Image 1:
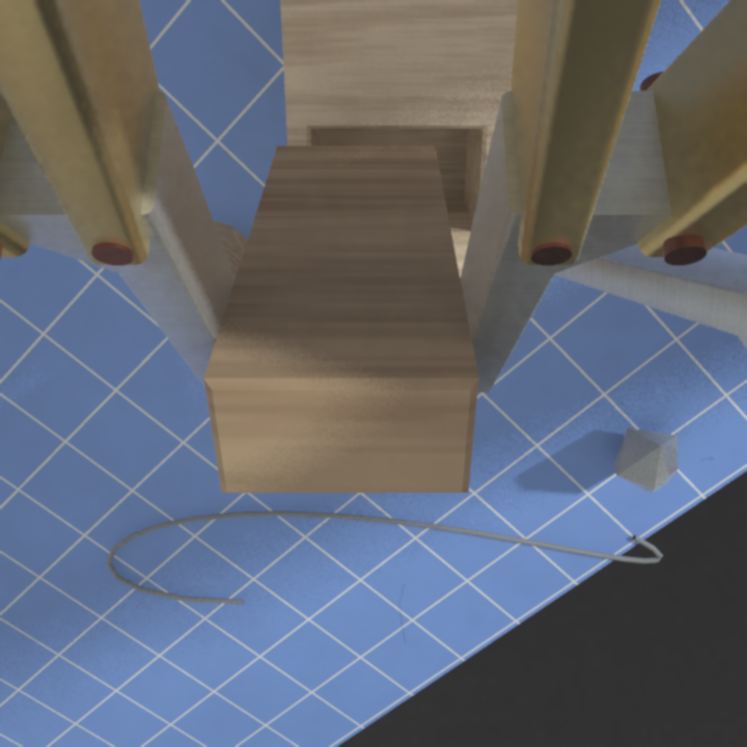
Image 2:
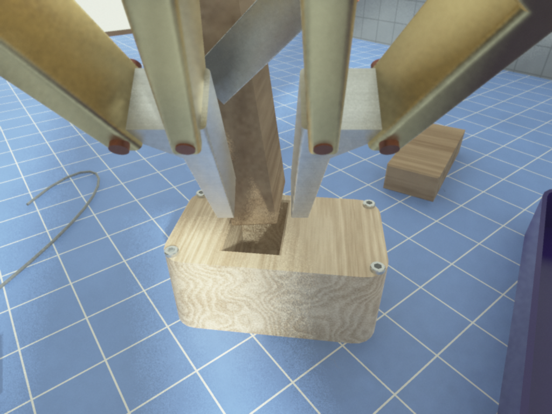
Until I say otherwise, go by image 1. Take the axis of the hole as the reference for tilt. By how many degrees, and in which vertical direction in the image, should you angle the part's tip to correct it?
8° down

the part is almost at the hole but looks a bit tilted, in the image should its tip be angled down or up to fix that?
its tip should be angled down.

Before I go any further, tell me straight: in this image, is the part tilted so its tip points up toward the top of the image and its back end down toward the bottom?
Yes

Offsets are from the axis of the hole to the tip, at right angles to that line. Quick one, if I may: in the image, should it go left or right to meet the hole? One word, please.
right

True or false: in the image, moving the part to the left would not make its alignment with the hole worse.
False

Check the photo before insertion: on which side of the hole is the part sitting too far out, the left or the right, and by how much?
The left, 10.3 mm
